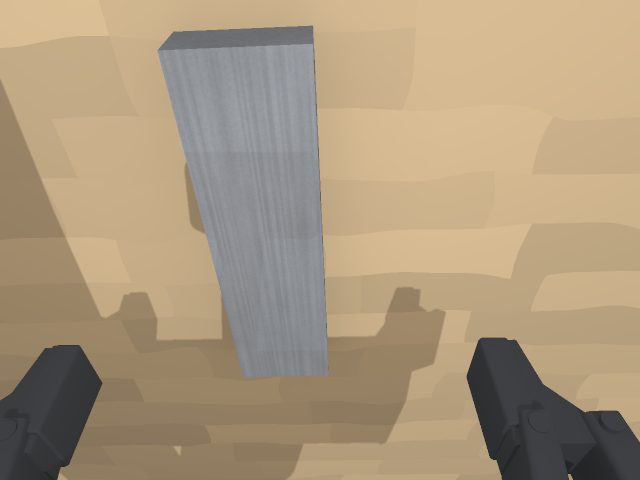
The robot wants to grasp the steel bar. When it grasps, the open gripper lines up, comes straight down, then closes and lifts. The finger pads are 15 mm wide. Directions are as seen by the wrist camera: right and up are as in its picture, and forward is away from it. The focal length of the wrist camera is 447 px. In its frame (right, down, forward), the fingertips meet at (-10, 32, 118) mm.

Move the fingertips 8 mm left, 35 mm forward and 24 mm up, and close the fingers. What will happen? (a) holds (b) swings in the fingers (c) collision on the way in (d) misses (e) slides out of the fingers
d

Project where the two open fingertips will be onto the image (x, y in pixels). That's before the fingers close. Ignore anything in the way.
(121, 266) and (414, 260)
